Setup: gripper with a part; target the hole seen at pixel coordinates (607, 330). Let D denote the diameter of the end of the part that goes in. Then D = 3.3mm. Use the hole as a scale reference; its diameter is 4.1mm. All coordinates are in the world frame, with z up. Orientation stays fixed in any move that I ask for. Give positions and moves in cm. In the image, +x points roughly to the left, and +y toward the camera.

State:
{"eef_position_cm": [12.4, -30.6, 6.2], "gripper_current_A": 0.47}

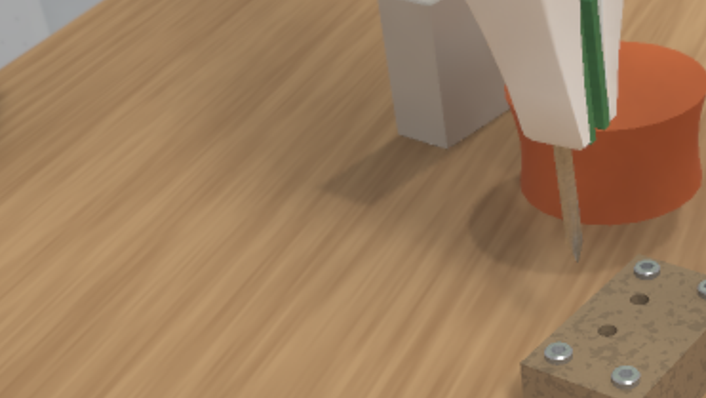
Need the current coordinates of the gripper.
[12.4, -30.6, 6.2]
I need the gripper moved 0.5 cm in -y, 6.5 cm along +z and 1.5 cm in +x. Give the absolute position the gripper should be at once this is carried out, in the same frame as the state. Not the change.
[13.9, -31.1, 12.7]
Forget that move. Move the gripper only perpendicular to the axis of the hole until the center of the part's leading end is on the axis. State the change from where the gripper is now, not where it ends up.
[-0.5, 0.2, 0.0]
